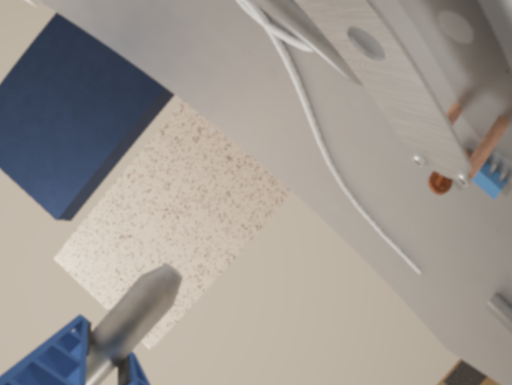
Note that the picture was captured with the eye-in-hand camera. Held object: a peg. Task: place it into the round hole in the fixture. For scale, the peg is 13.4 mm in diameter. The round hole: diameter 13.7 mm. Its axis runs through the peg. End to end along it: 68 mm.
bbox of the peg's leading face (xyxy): [166, 263, 183, 277]
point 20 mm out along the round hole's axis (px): [327, 91]
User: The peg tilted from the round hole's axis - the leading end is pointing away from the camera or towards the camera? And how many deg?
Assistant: 0°
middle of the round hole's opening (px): [365, 44]
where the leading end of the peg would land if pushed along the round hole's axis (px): [361, 50]
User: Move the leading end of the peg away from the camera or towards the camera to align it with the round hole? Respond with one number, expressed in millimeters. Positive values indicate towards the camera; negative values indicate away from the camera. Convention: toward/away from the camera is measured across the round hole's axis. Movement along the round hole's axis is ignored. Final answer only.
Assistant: 5.4
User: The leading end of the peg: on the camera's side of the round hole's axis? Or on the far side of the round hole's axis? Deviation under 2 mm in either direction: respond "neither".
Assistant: far side
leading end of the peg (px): [174, 270]
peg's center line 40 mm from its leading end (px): [91, 363]
